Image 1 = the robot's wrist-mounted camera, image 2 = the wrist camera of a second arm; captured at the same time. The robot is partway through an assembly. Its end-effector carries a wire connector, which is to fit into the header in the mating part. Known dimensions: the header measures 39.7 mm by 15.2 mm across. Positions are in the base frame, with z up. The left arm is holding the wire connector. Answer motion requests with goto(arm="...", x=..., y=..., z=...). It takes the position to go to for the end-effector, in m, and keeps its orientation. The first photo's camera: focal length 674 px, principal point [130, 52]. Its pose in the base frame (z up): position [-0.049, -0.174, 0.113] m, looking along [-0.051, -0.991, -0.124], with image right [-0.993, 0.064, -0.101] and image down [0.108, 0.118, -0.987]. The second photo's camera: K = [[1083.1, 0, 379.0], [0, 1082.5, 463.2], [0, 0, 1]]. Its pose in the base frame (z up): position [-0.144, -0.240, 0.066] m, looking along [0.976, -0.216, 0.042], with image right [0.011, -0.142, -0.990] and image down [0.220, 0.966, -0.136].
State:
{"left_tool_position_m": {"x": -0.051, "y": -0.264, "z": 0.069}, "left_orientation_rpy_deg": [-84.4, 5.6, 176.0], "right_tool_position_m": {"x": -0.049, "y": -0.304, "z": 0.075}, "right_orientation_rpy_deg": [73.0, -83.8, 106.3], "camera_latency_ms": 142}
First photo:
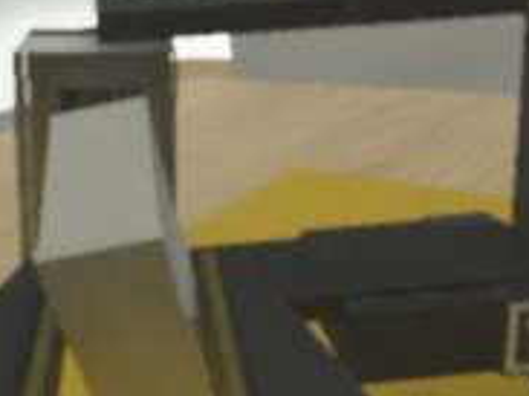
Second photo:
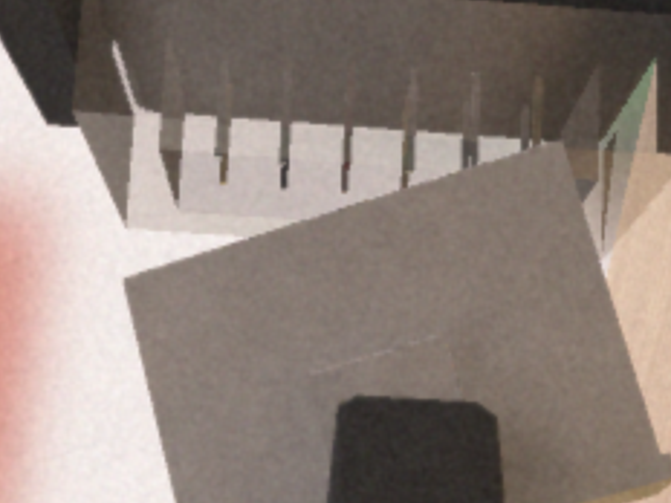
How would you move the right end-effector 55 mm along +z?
goto(arm="right", x=-0.049, y=-0.304, z=0.130)
